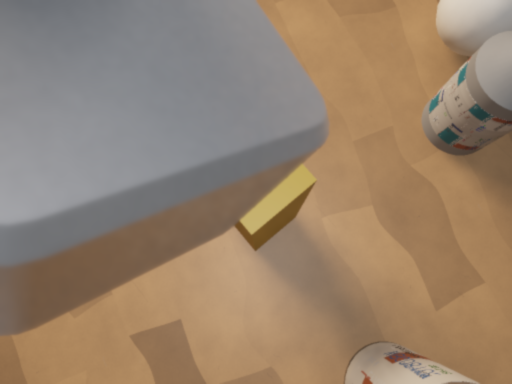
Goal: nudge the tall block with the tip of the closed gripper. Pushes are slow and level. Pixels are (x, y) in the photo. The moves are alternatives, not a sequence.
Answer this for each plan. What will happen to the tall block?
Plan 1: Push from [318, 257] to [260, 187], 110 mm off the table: It starts to tip over.
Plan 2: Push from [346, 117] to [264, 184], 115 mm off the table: It starts to tip over.
